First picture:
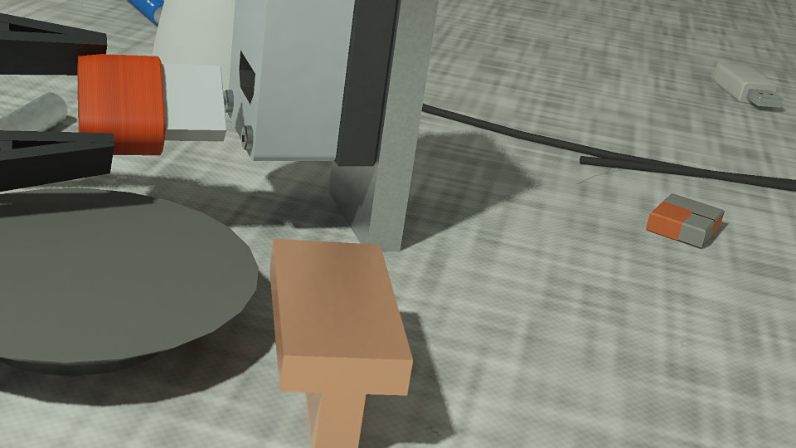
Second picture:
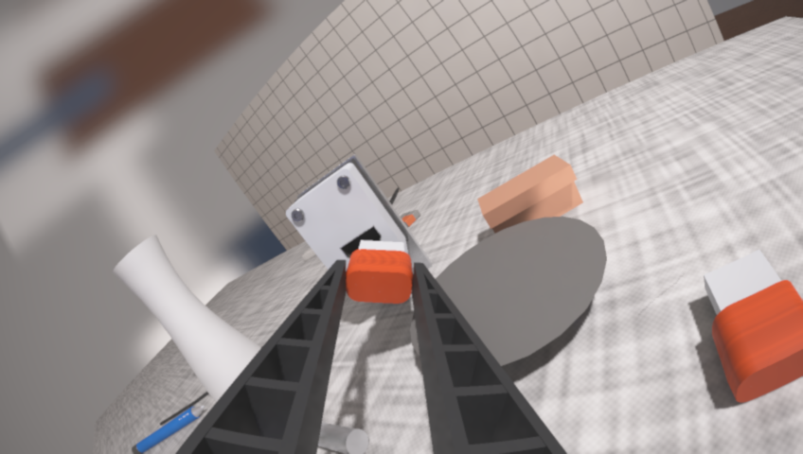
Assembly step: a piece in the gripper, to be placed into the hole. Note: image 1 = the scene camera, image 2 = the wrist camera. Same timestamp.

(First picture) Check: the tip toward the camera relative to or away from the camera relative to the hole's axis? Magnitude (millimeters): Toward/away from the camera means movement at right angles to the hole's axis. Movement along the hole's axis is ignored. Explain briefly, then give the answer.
The first picture: tip at (221, 107), hole at (246, 78)
The second picture: tip at (381, 250), hole at (362, 244)
Let g be the gap along the axis, d the offset away from the first picture's camera, and s the offset downward in the first picture
s ≈ 8.0 mm
In the first picture it looks 6.6 mm out along the axis: 0.98 g + 0.21 d = 6.6
In the second picture it looks 0.9 mm out along the axis: 0.35 g + 0.85 d + 0.39 s = 0.9
Solving: g = 8.0 mm, d = -5.9 mm
Answer: 5.9 mm toward

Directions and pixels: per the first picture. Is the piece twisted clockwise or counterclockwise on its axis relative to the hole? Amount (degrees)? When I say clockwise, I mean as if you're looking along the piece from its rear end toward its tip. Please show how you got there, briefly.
Across its tip, its midline runs from (218, 75) to (224, 139)
Matched to the hole, that would run from (216, 94) to (227, 120)
So it's rolled about 37° clockwise
Answer: 37° clockwise

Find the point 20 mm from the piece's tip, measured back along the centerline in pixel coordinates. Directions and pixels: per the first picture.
(146, 105)

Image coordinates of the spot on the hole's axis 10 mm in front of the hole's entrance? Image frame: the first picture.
(210, 77)

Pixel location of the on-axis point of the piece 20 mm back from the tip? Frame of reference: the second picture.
(380, 268)

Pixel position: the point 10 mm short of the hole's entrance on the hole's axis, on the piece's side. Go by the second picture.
(361, 252)

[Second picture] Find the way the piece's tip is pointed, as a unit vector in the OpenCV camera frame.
[-0.02, -0.32, 0.95]

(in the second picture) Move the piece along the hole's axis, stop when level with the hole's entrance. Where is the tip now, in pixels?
(382, 244)

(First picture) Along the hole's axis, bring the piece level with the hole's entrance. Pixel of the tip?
(250, 107)

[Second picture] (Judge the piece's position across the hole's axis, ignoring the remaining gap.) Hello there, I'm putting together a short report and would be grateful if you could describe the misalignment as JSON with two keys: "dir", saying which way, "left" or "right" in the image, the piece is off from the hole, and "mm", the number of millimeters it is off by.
{"dir": "right", "mm": 9.9}

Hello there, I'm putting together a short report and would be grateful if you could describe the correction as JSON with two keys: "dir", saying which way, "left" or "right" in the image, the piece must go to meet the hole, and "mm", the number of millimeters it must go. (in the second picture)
{"dir": "left", "mm": 9.9}
